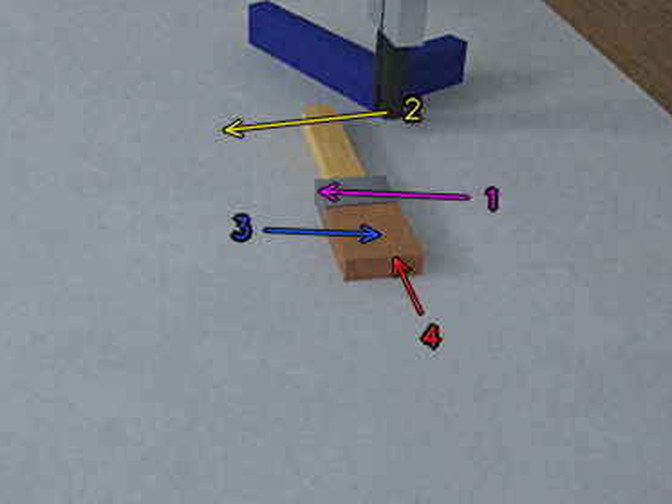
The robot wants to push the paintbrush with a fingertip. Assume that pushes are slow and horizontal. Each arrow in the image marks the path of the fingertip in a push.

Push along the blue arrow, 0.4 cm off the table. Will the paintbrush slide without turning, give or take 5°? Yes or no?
No

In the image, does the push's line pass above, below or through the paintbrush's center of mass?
Below it

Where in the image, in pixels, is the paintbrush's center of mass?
(350, 191)

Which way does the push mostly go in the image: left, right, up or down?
right

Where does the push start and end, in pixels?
From (265, 230) to (377, 234)
